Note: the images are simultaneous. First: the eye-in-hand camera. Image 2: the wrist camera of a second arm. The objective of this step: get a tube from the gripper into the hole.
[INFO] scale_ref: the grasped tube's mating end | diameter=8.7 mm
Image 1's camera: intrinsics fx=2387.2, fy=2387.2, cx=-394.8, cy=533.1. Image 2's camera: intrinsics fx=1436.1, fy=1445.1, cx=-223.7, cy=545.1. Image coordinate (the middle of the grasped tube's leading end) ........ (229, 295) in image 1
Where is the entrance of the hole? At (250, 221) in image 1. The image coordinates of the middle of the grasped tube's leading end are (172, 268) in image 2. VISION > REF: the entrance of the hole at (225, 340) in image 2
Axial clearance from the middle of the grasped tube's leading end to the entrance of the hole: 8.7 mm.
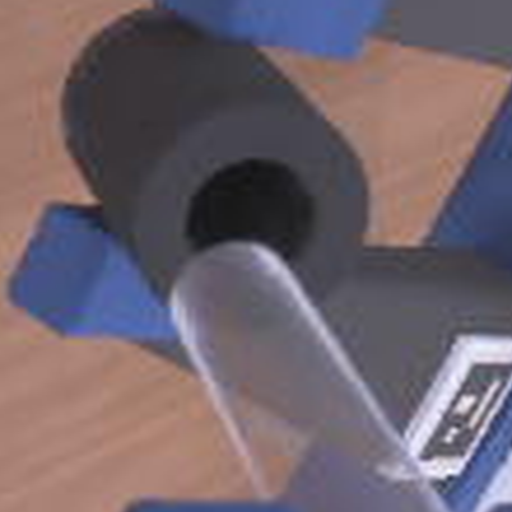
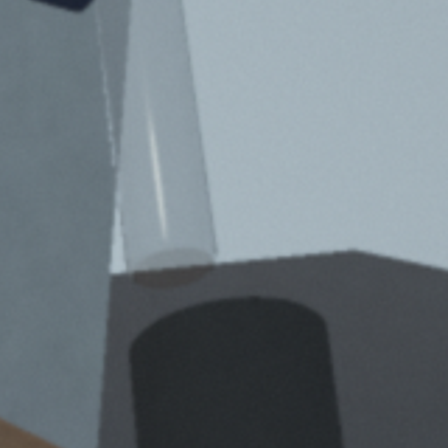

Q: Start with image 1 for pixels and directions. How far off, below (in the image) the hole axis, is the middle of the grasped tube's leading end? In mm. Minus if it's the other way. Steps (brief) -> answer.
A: Tip at (229, 295), hole at (250, 221)
Gap along the axis ≈ 8.7 mm
Pushed straight in, it lands at (202, 255)
Its miss has a component of 34.8 px down in the image
Scale that way ≈ 12.89 px/mm
Offset = 34.8 / 12.89 = 2.7 mm
=> 2.7
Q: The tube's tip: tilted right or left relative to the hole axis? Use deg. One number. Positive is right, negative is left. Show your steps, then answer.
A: Tip at (229, 295)
30 mm back along its center line: (331, 470)
If it were straight, that would be at (341, 462)
The difference has a component of 8.9 px left
At about 16.62 px/mm, that's 8.9 / 16.62 = 0.5 mm
Its tail end leans asin(0.5 / 30) = 1° that way, so its tip points right
=> 1
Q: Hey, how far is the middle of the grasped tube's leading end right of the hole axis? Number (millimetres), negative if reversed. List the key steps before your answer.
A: Tip at (229, 295), hole at (250, 221)
Gap along the axis ≈ 8.7 mm
Pushed straight in, it lands at (202, 255)
Its miss has a component of 43.8 px left
Scale that way ≈ 13.41 px/mm
Offset = 43.8 / 13.41 = 3.3 mm
=> -3.3
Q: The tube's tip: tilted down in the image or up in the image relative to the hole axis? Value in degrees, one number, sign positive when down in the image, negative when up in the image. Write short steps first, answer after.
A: Tip at (229, 295)
30 mm back along its center line: (331, 470)
If it were straight, that would be at (341, 462)
The difference has a component of 7.9 px down in the image
At about 15.34 px/mm, that's 7.9 / 15.34 = 0.5 mm
Its tail end leans asin(0.5 / 30) = 1° that way, so its tip points up in the image
=> -1
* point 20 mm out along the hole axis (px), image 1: (320, 313)
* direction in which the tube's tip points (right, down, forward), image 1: [0.03, -0.44, 0.90]
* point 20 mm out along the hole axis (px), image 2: (205, 156)
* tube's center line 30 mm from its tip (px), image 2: (139, 13)
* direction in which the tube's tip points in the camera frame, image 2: [0.02, 0.94, -0.33]
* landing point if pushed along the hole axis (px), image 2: (180, 350)
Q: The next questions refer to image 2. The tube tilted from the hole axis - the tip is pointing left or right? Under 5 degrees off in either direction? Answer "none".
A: none
